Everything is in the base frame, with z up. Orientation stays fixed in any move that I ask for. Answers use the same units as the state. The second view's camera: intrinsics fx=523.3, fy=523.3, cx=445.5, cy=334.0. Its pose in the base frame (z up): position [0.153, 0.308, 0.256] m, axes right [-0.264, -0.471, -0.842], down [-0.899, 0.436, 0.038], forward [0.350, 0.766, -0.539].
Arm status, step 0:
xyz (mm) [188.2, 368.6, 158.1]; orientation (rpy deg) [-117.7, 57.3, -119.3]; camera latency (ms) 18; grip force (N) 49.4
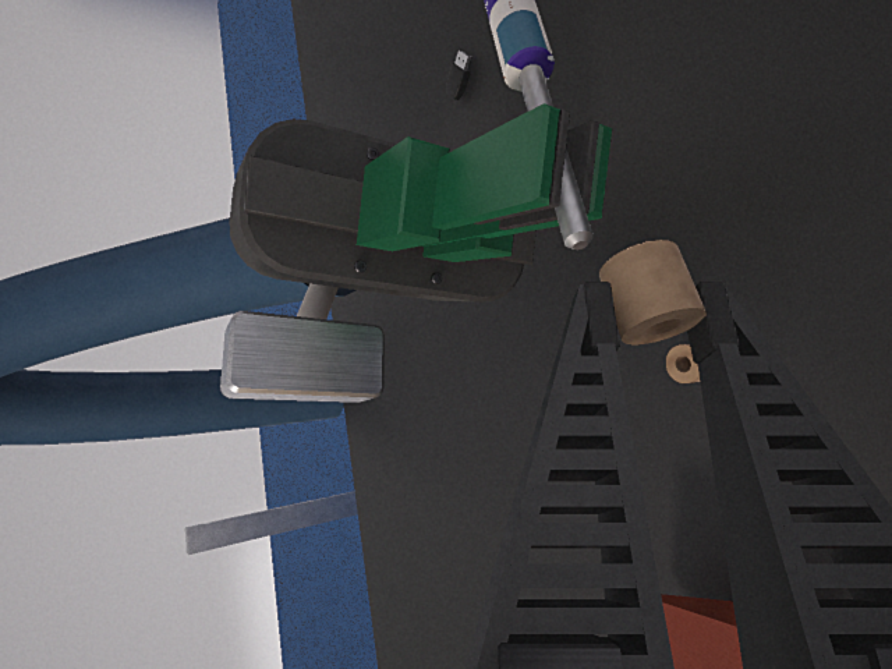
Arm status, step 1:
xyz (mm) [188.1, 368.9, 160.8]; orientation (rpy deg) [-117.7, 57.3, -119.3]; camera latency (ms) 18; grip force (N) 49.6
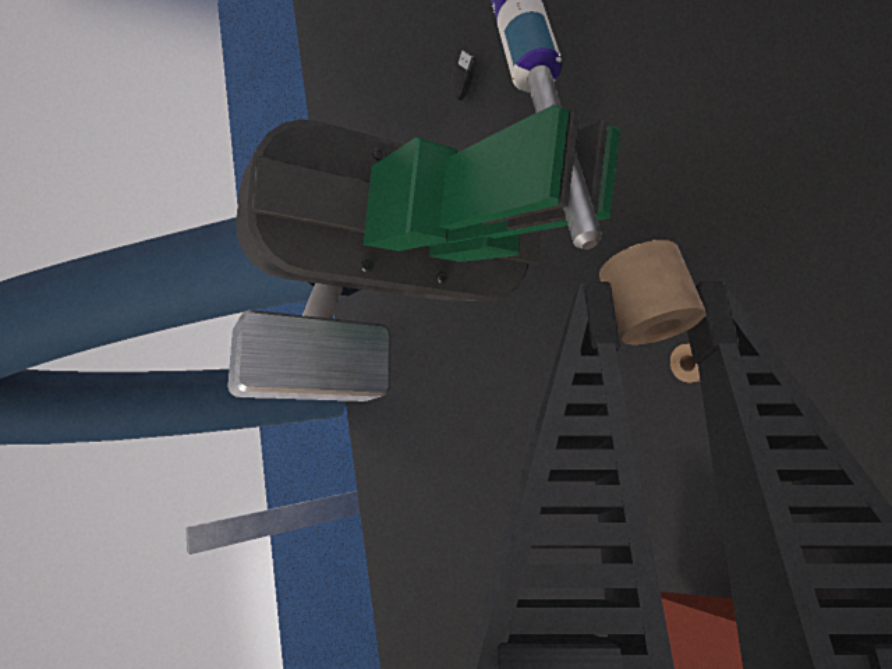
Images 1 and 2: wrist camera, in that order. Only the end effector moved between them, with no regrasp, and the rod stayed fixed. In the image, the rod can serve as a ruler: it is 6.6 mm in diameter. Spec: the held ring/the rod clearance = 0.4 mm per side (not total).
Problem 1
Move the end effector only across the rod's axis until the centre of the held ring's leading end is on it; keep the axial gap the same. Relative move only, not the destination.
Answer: [0.4, 8.5, 2.7]

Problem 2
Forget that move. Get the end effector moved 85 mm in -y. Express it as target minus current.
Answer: [0.0, -85.0, 0.0]

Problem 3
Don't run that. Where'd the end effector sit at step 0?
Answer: [188.2, 368.6, 158.1]

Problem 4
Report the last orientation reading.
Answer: [-117.7, 57.3, -119.3]
